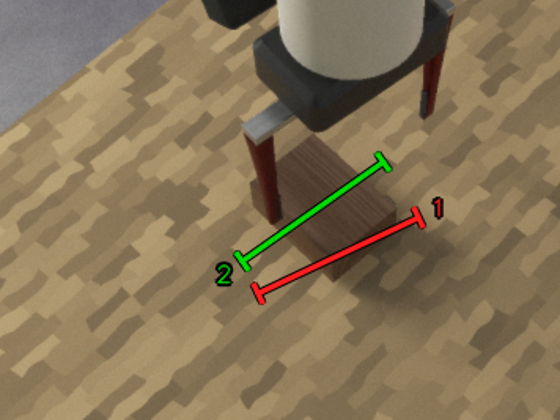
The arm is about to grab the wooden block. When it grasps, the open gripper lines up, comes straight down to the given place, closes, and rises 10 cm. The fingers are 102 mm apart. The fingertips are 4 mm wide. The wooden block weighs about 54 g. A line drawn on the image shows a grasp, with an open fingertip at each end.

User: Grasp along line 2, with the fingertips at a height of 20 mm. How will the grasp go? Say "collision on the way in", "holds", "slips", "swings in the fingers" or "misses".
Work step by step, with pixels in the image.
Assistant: Open fingertips: (242, 261) and (383, 162)
Way in: clear.
The fingers overlap it by 7 mm from their tips.
Width at the pads: 48 mm
Once gripped, the pads press on it head-on.
Weight: about 54 g
Center of mass: (323, 207), 2 mm horizontally from the middle of where it's gripped
The pads can hold that.
Answer: holds
